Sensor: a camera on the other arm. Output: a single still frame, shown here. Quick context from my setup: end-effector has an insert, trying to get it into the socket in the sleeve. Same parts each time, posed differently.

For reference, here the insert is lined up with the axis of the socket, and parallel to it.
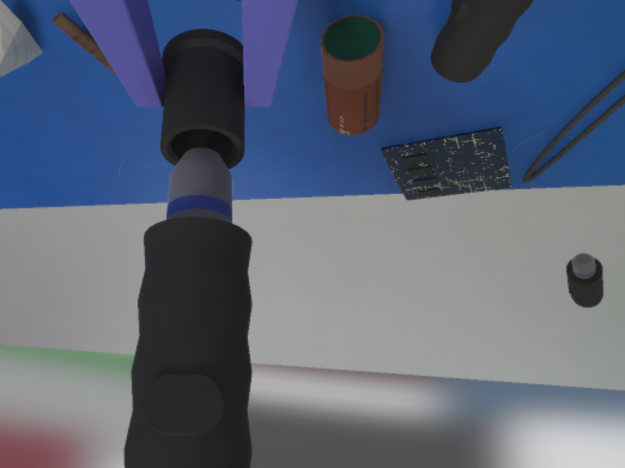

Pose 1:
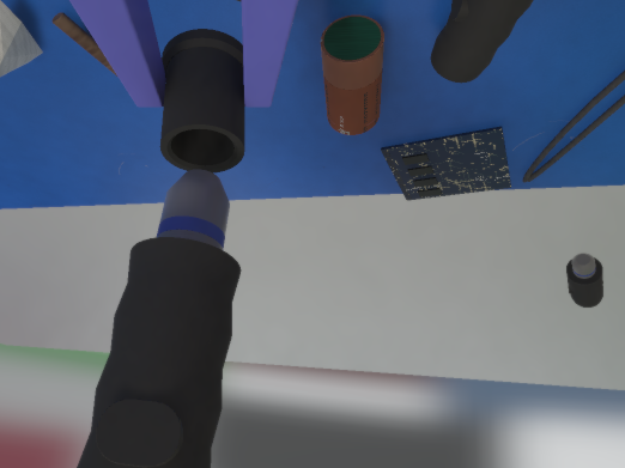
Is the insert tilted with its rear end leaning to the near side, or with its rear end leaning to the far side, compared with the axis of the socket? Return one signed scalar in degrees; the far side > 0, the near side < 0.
-3

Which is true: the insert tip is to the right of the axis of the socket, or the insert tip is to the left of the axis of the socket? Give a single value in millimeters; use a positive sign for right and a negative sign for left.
0.2

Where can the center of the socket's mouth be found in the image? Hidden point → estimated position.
(202, 150)

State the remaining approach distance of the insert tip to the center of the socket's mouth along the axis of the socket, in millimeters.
8.4 mm

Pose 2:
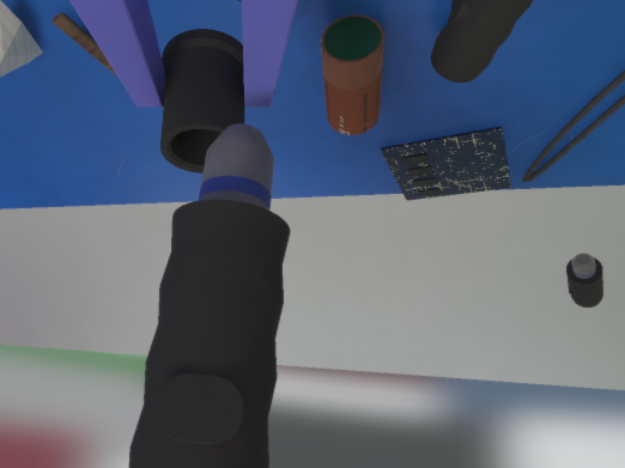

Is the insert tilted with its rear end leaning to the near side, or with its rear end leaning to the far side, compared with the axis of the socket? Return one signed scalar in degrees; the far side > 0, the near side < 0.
3

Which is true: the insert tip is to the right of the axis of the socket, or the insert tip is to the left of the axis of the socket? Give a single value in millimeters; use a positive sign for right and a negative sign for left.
9.4

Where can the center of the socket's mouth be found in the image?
(202, 150)

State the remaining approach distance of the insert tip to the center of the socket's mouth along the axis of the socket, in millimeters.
3.9 mm

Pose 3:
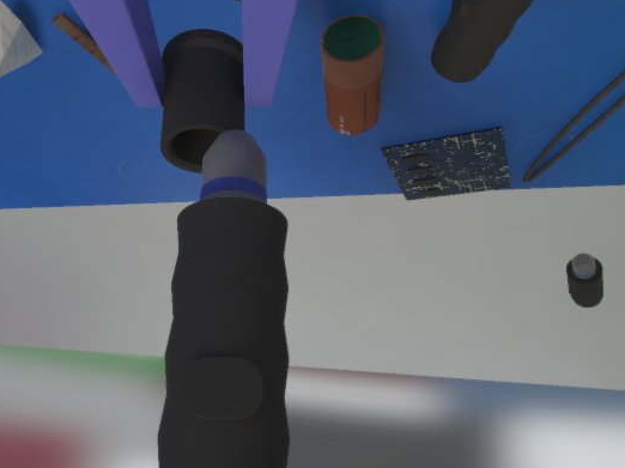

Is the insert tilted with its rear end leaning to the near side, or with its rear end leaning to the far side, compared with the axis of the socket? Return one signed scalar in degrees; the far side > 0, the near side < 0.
0

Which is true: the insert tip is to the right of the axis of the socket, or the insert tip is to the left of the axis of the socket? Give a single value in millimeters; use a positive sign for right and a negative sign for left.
7.9

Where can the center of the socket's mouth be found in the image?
(202, 150)

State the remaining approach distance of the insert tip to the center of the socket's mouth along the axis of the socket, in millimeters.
0.3 mm
